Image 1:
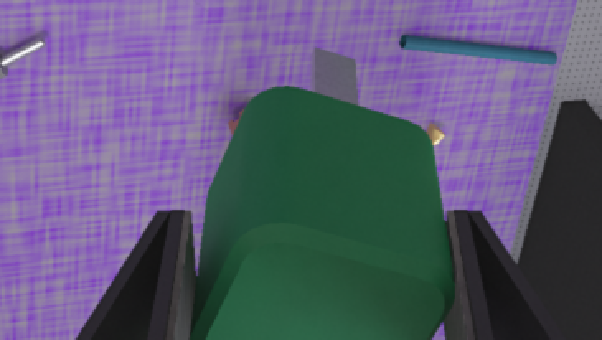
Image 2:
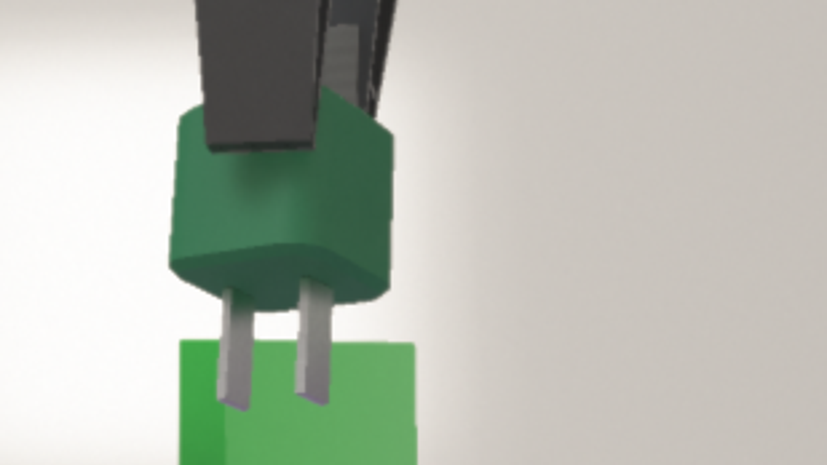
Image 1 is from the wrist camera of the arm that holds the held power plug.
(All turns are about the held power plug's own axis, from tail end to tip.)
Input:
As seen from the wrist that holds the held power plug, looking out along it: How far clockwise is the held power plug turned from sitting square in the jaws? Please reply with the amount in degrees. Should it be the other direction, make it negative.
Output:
+21
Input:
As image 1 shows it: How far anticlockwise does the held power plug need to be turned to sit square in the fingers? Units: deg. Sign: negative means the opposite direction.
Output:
+21
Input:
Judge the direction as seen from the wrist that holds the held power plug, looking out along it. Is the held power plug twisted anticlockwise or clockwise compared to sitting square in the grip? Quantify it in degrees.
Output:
21° clockwise
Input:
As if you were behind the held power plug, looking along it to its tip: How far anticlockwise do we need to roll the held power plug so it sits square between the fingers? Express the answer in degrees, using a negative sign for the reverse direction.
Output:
+21
